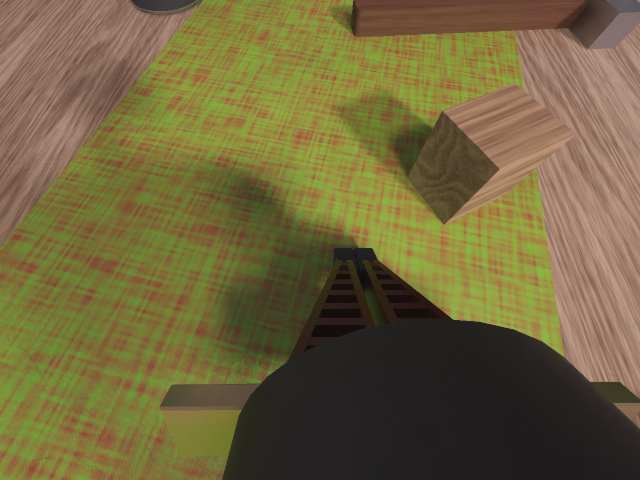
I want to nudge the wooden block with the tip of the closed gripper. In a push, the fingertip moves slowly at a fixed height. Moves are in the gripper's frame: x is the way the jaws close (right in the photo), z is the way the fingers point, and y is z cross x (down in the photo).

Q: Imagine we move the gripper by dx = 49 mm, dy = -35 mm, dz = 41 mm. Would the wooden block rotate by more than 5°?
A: Yes

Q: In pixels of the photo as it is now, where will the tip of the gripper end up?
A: (426, 176)
